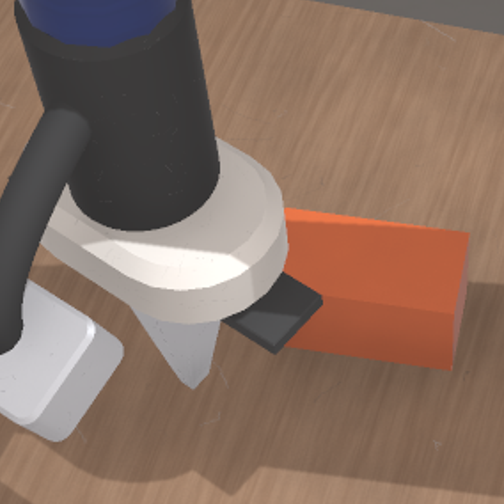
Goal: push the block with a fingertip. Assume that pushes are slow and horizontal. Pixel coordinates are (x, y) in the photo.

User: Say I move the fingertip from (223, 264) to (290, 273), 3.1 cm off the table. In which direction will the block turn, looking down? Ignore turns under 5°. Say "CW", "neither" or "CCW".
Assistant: neither
